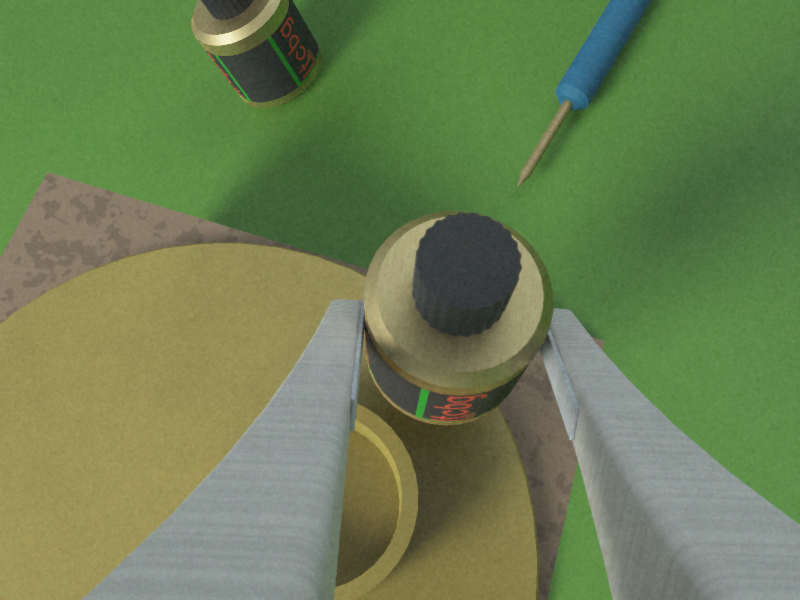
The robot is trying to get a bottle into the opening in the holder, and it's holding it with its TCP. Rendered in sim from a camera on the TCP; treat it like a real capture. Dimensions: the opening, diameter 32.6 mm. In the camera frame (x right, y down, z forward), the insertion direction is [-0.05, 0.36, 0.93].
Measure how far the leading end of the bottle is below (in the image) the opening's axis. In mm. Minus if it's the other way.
-27.0
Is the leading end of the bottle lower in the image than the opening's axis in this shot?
no
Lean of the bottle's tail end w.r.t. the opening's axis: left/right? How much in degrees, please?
left, 1 degree
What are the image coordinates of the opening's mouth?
(314,497)
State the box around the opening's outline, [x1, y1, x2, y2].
[225, 411, 401, 590]
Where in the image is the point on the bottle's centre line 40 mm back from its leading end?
(466,269)
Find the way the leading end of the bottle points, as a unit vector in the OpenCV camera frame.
[-0.03, 0.35, 0.94]
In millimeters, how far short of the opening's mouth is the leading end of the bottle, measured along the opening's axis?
Unclear when looking along the axis: roughly 0 to 14 mm. A look from the side would help.
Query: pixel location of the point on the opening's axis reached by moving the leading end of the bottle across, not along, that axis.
(312,493)
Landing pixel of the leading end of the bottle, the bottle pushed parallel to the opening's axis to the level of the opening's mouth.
(440,358)
